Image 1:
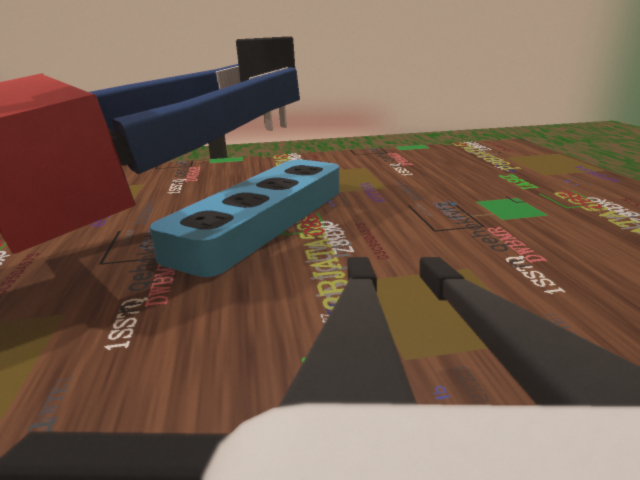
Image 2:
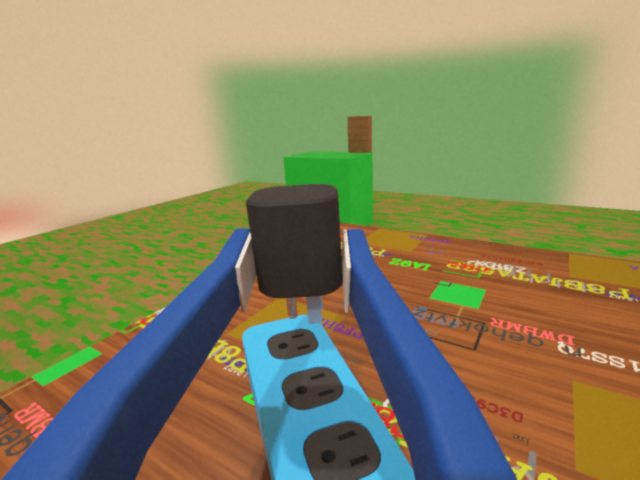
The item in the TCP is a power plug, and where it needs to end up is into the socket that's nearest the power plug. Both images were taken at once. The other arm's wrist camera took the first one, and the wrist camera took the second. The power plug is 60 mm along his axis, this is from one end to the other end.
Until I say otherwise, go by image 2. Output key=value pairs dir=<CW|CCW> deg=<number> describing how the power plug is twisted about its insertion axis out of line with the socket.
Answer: dir=CW deg=19.8
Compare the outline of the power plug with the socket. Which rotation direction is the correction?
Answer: Counterclockwise
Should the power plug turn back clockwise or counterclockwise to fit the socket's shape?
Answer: counterclockwise
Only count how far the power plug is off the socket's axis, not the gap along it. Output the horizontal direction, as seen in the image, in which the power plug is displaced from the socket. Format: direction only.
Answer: left
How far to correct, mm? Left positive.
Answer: -0.9 mm
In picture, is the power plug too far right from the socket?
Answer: No
